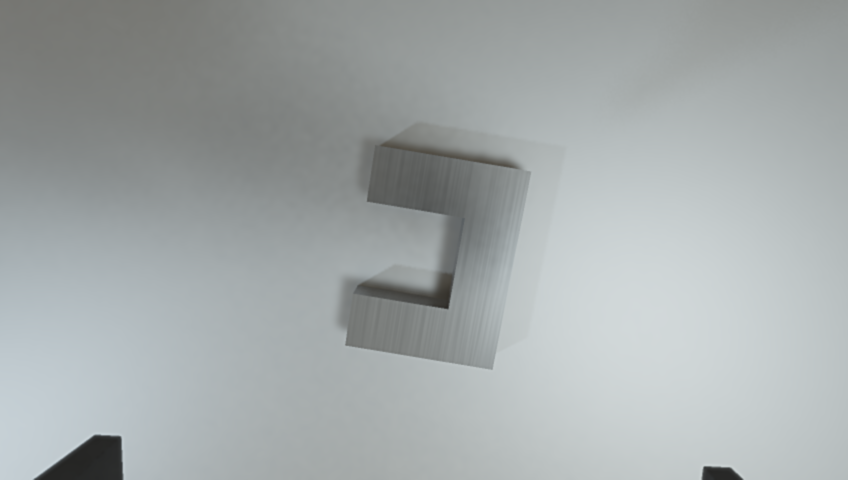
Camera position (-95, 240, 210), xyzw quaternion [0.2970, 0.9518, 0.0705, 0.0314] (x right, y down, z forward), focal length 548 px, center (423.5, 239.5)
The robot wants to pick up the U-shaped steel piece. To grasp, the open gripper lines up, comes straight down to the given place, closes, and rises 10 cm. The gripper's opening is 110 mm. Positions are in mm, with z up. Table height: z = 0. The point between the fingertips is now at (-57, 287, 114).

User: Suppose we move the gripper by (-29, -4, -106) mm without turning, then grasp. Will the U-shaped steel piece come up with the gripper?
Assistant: Yes.
